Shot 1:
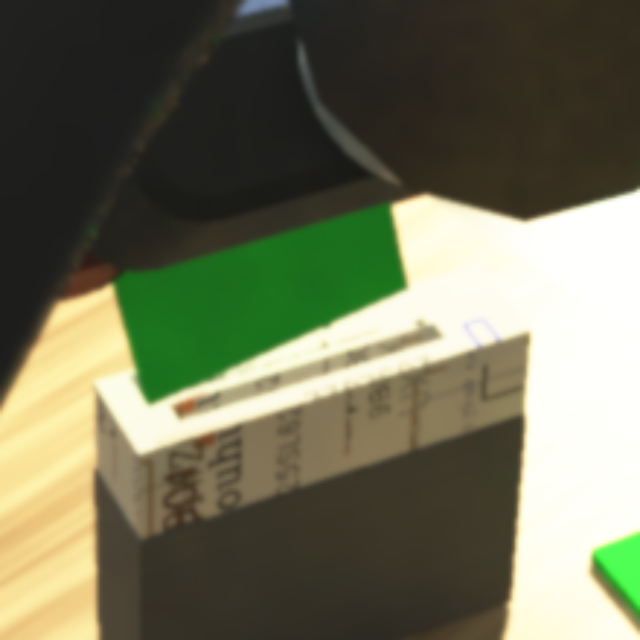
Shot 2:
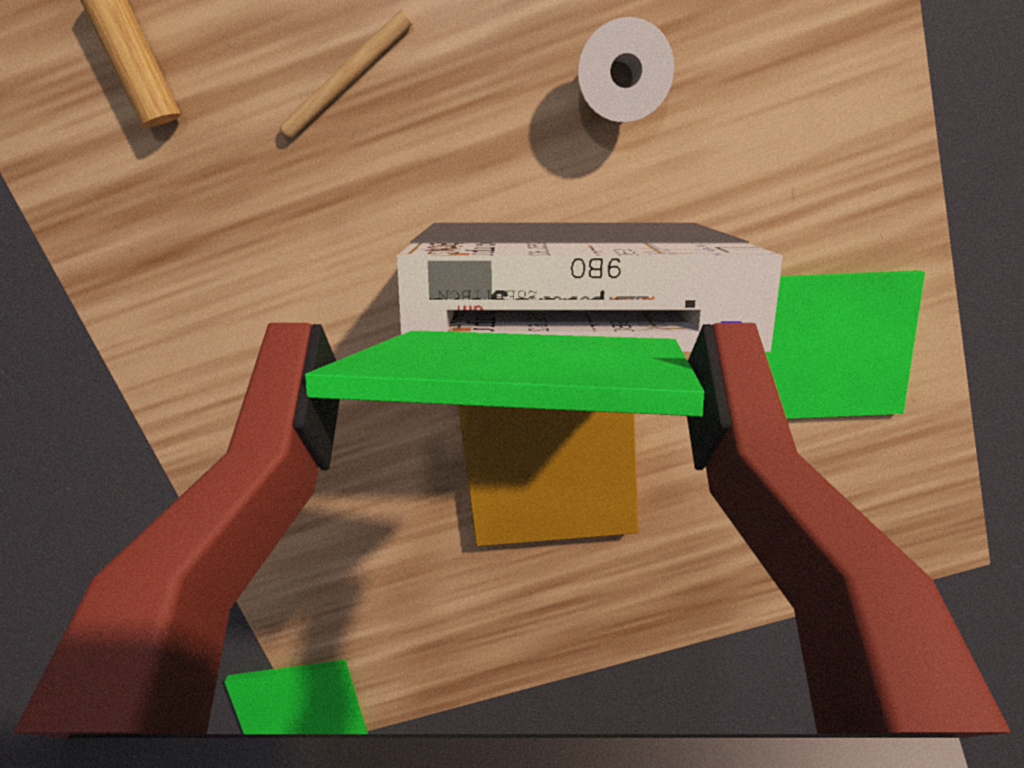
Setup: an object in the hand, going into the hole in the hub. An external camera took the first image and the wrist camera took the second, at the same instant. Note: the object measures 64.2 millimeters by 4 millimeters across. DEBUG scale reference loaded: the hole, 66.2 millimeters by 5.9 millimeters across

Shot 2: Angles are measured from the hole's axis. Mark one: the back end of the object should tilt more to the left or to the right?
right
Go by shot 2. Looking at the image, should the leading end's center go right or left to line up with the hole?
right
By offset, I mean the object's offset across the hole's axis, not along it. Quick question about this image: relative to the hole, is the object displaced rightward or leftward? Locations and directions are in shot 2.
It's displaced leftward.
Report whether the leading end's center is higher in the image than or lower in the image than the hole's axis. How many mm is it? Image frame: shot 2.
lower, 2.3 mm
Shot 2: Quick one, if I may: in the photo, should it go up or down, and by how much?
Up, 2.3 mm
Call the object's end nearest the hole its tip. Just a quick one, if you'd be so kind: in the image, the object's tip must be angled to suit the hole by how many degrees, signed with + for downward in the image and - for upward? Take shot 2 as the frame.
-6.5°
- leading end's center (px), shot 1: [277, 343]
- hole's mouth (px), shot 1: [309, 371]
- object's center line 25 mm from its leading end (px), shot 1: [256, 254]
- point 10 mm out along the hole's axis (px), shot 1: [310, 337]
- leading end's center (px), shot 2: [539, 342]
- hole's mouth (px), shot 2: [573, 320]
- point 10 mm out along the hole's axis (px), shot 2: [576, 329]
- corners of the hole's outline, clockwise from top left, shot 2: [446, 309], [700, 309], [698, 331], [446, 331]
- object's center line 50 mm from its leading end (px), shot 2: [503, 384]
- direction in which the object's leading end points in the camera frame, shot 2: [0.16, -0.20, 0.97]
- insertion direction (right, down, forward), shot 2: [0.00, -0.32, 0.95]
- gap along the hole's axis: 13.4 mm
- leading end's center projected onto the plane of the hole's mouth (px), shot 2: [537, 329]
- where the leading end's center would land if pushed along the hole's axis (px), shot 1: [276, 389]
